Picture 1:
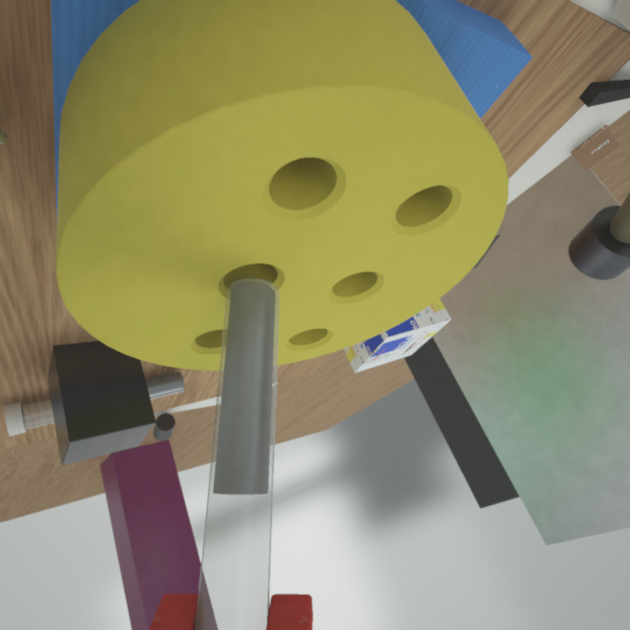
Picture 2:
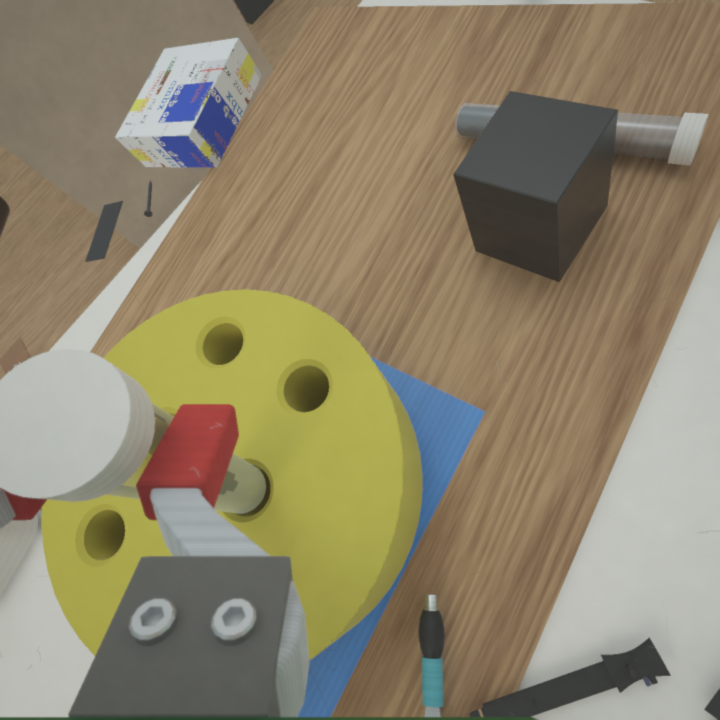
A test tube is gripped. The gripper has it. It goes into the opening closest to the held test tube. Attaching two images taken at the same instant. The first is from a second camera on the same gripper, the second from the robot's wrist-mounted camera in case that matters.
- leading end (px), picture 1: [253, 289]
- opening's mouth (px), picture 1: [252, 283]
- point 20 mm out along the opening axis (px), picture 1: [263, 337]
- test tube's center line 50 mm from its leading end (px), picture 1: [243, 446]
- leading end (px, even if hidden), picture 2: [242, 488]
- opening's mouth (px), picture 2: [244, 489]
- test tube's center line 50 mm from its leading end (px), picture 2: [197, 472]
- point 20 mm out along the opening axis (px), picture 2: [216, 486]
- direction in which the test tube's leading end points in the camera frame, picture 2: [0.00, 0.33, 0.94]
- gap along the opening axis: 2.0 mm
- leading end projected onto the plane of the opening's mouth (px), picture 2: [244, 488]
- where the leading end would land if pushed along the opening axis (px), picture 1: [252, 284]

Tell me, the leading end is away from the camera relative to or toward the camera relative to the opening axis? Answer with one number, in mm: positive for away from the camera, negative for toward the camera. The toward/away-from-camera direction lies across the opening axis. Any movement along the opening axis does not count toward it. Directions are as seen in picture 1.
0.4

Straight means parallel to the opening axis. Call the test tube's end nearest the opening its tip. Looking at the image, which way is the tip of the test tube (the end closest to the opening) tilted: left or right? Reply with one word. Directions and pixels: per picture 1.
right

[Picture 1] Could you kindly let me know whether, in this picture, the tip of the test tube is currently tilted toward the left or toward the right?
The tip is tilted toward the right.

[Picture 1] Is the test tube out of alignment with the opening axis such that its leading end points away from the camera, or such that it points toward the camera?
toward

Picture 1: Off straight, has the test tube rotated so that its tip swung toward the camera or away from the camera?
Toward the camera
